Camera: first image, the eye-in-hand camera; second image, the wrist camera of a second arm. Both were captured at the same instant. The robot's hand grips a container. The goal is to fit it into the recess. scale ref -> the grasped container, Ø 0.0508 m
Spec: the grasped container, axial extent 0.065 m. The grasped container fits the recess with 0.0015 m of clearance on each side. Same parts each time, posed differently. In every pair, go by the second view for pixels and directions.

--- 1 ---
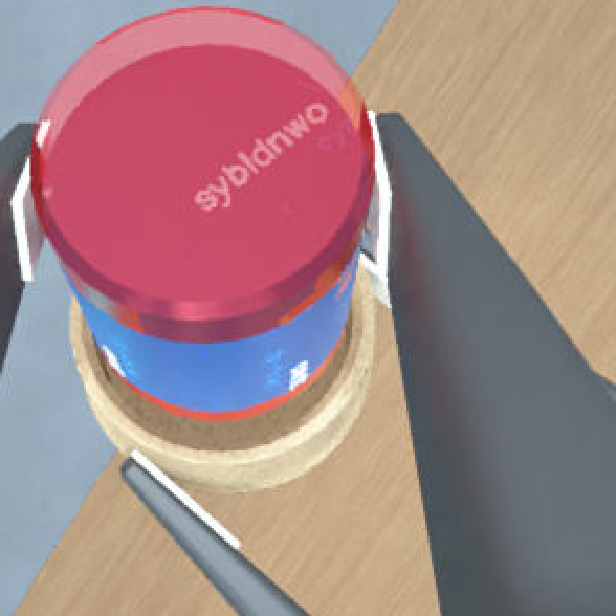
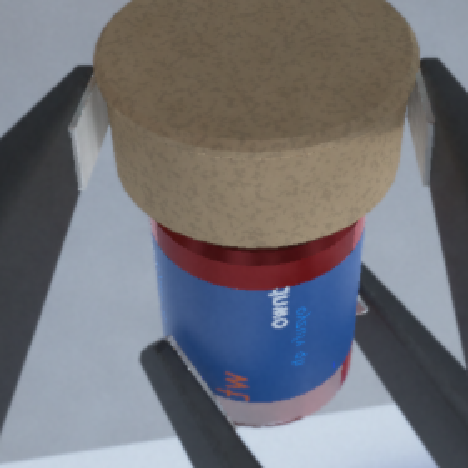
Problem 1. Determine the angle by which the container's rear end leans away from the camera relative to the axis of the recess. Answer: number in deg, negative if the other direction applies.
0

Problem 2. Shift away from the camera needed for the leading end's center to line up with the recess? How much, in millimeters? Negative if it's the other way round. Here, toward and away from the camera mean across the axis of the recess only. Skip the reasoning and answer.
0.0
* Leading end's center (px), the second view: (256, 178)
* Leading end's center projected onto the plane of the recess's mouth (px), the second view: (256, 146)
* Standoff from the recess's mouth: 9.5 mm

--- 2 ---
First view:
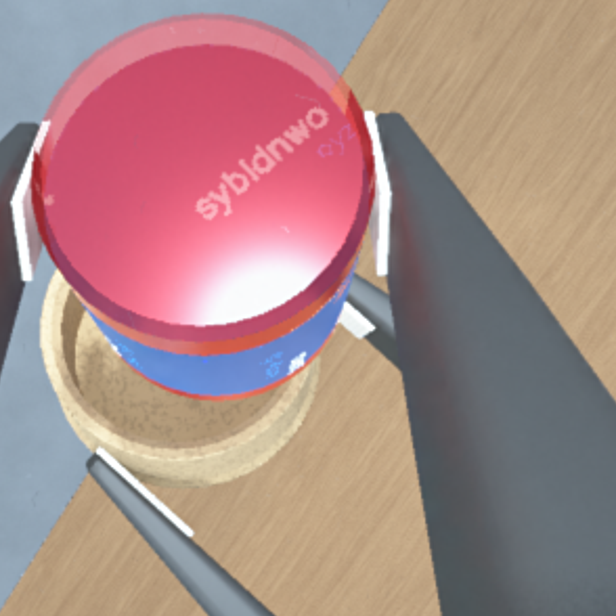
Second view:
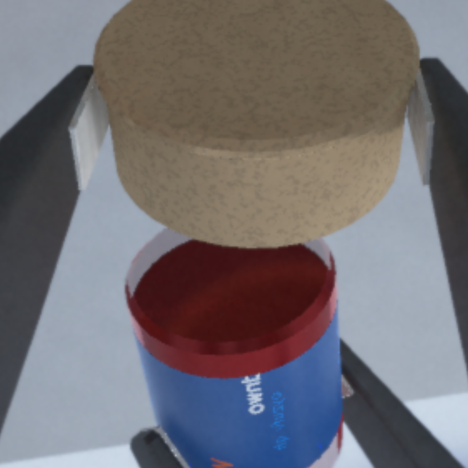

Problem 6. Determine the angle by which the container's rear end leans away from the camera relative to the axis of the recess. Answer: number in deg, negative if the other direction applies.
-5

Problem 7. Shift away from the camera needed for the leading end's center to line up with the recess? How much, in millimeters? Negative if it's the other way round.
7.8
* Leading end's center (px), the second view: (228, 268)
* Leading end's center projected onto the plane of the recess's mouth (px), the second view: (224, 170)
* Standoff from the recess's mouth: 31.2 mm
